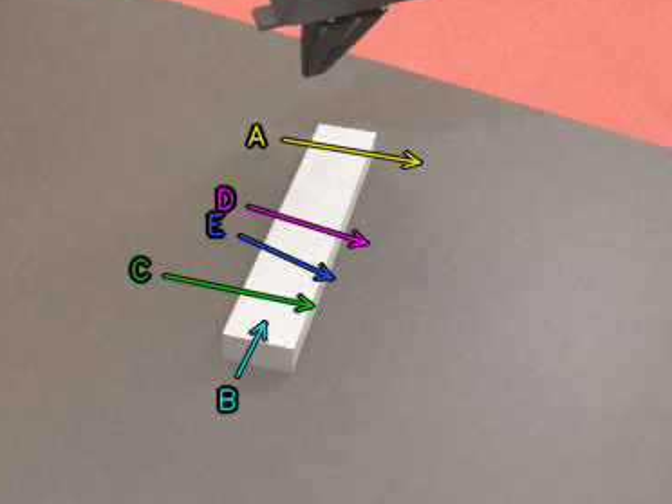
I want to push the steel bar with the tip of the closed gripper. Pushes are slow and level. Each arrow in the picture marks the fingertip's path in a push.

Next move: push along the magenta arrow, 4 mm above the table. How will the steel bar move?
It slides, and turns clockwise by about 35° (seen from above).
